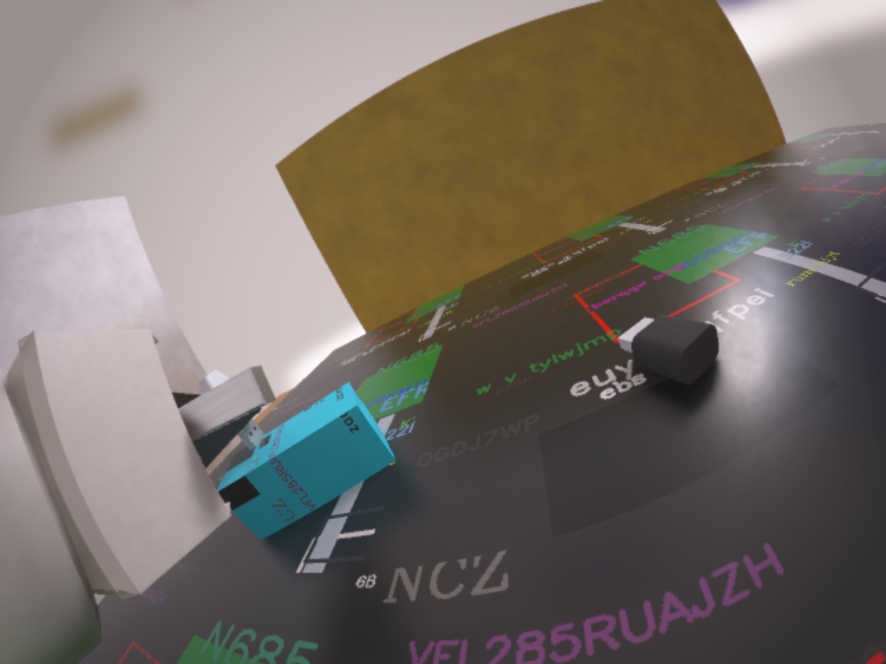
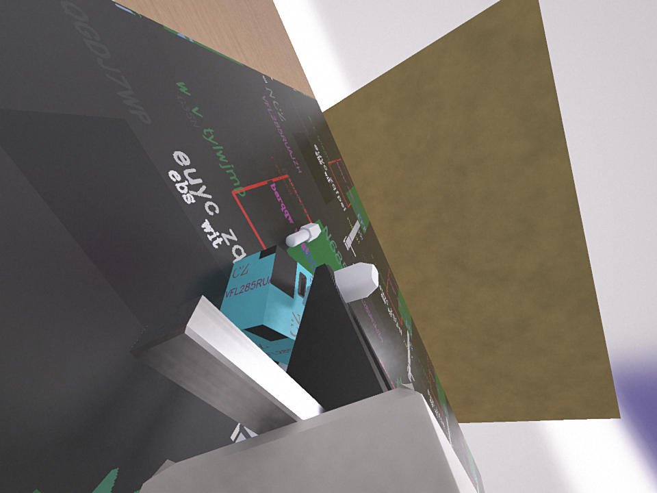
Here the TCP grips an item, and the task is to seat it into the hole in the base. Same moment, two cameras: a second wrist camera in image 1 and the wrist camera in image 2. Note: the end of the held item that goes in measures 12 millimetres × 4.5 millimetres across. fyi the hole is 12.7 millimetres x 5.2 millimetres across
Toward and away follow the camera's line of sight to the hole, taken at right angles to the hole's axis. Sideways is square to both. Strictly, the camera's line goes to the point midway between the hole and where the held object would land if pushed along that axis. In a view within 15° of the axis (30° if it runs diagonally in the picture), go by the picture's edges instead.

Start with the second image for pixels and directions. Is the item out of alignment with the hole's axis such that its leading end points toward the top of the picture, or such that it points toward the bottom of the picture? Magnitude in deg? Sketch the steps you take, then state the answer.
Leading end at (306, 297)
30 mm back along its center line: (357, 281)
If it were straight, that would be at (359, 282)
The difference has a component of 2.0 px toward the top of the picture
At about 2.14 px/mm, that's 2.0 / 2.14 = 0.9 mm
Its rear end leans asin(0.9 / 30) = 2° that way, so its leading end points toward the bottom of the picture
So: 2° down
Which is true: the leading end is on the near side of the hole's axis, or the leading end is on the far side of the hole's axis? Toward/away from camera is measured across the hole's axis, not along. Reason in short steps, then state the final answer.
The second image: leading end at (306, 297), hole at (302, 285)
The first image: leading end at (257, 442), hole at (264, 441)
Let g be the gap along the axis, d the offset away from the second image's camera, and s the offset downward in the second image
s ≈ 7.0 mm
In the second image it looks 0.5 mm out along the axis: 0.85 g + 0.53 d - 0.02 s = 0.5
In the first image it looks -3.2 mm across the axis (right is positive): 0.97 d + 0.24 s = -3.2
Solving: g = 3.9 mm, d = -5.0 mm
So: Near side
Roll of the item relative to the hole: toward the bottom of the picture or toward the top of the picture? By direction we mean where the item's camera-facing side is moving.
Up
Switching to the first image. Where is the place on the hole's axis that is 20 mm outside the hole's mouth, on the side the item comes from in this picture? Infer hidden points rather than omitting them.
(241, 409)
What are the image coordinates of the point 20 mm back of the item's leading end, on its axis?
(231, 409)
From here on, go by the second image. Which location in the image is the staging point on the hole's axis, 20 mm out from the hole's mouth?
(333, 275)
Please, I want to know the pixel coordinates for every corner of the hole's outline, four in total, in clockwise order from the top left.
(300, 273), (305, 277), (304, 297), (298, 293)
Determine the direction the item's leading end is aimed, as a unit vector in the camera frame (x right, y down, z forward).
[-0.83, 0.35, 0.44]
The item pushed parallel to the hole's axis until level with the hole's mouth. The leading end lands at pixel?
(301, 299)
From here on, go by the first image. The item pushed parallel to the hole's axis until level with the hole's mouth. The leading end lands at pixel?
(262, 448)
